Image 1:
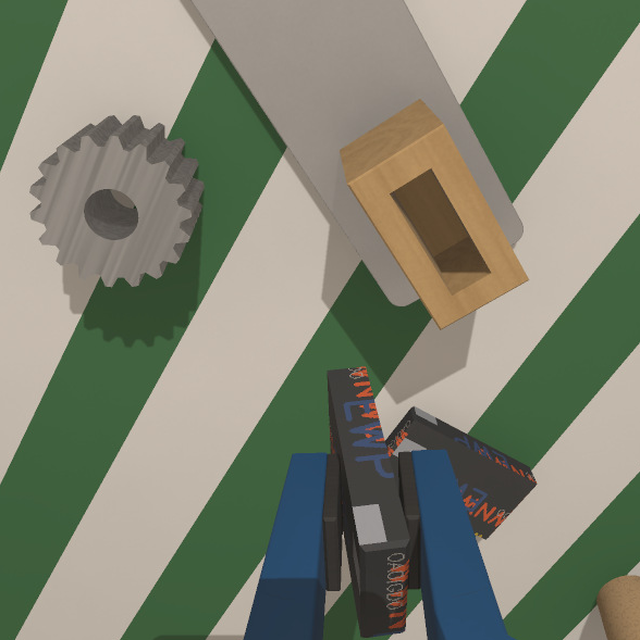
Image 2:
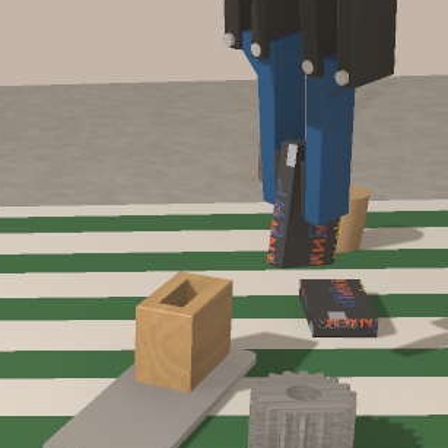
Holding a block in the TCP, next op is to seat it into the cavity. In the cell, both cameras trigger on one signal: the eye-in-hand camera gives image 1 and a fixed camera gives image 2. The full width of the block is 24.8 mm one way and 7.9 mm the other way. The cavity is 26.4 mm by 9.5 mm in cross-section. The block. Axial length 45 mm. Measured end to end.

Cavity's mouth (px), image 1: [442, 234]
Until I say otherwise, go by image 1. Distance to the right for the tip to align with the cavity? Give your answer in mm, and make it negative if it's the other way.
28.5
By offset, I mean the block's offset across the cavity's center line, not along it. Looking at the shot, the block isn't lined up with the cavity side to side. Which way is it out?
Left
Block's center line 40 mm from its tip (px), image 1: [379, 571]
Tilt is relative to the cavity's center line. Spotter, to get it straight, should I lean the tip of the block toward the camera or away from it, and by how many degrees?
Away from the camera, 10°
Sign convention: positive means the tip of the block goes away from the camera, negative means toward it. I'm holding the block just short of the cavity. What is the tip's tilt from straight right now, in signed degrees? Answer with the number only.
-10
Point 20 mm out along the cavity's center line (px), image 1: [461, 271]
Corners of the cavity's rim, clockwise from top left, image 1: [389, 193], [431, 168], [491, 273], [451, 295]
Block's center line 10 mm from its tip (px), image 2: [304, 237]
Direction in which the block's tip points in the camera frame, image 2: [-0.06, 0.96, 0.27]
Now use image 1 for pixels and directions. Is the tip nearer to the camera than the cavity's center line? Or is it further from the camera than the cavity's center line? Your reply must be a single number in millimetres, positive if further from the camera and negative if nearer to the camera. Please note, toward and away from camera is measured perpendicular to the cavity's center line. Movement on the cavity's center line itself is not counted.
29.4
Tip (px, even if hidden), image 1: [346, 411]
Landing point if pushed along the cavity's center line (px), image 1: [344, 387]
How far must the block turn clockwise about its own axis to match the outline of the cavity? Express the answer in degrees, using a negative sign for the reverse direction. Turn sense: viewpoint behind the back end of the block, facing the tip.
-30
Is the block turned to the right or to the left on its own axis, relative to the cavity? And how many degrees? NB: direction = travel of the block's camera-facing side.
Right, 30°
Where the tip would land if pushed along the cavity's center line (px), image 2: [298, 290]
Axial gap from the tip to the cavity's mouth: 10.0 mm
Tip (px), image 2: [300, 264]
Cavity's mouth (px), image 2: [185, 292]
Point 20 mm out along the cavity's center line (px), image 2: [186, 241]
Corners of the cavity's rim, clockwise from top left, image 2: [158, 302], [187, 278], [211, 282], [183, 307]
